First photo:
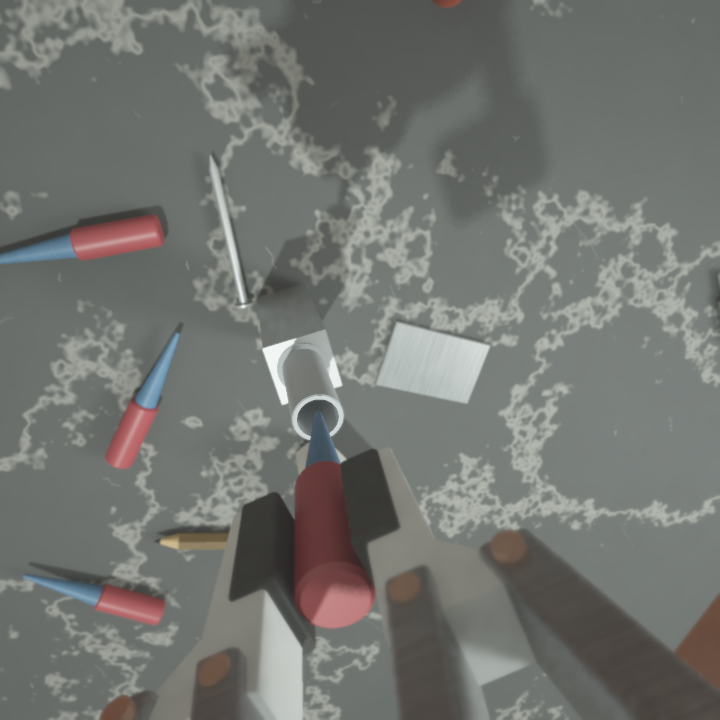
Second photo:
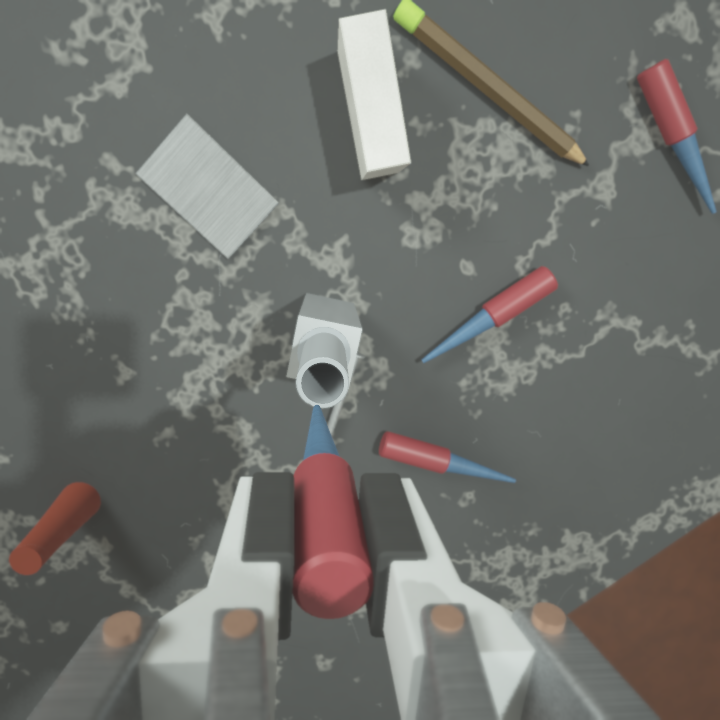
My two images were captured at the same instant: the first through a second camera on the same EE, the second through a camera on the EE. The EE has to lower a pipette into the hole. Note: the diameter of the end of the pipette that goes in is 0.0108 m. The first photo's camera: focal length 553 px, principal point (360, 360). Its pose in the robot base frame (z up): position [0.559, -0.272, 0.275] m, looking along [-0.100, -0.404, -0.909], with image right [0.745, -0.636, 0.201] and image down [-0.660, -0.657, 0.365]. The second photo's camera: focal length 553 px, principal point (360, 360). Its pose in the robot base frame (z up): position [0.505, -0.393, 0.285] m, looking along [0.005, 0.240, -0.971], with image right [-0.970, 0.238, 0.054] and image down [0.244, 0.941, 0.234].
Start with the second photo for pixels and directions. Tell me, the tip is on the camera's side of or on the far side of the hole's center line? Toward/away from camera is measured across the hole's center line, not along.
far side

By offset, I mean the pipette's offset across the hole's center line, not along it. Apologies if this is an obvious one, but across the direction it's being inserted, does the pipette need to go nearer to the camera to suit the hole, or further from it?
nearer

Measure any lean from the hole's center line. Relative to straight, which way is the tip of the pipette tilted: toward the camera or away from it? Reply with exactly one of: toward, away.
toward

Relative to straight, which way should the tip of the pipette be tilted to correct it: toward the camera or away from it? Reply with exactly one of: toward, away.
away
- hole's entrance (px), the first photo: (318, 418)
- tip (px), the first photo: (318, 414)
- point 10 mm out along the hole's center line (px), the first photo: (322, 433)
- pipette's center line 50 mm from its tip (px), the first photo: (327, 507)
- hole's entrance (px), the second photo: (322, 383)
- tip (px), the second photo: (316, 407)
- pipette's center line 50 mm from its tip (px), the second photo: (325, 499)
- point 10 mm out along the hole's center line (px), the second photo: (322, 392)
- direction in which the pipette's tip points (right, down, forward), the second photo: [-0.11, -0.32, 0.94]
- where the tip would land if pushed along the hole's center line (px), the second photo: (317, 400)
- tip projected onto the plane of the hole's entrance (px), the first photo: (314, 402)
